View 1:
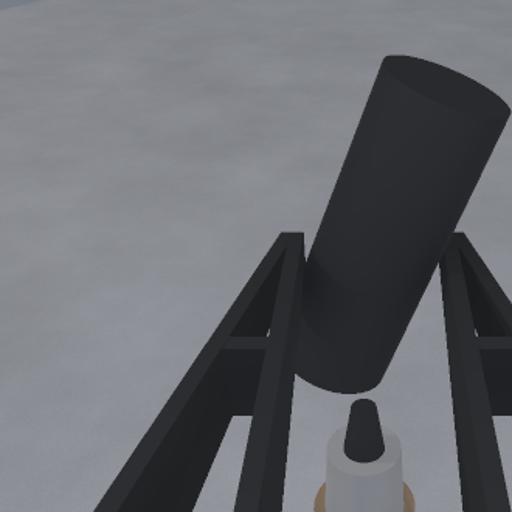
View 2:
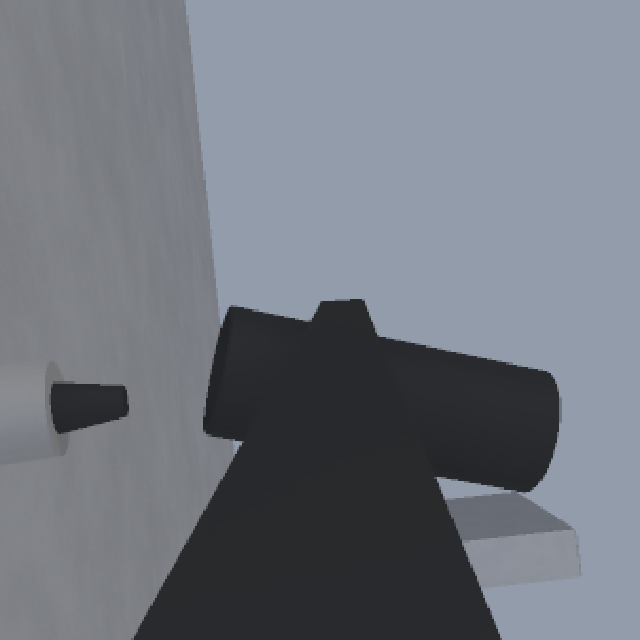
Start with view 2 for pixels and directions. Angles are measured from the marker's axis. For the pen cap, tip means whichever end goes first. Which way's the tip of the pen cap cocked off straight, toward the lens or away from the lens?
Toward
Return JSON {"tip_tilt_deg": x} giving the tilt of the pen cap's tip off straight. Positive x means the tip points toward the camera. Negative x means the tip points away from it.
{"tip_tilt_deg": 11}
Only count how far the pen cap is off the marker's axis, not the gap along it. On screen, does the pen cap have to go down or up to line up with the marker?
Down
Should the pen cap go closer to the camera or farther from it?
Farther
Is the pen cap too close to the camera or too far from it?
Too close
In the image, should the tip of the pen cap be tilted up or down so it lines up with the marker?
down
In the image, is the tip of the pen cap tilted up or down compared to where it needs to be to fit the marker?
up
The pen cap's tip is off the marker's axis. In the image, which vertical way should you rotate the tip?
Down
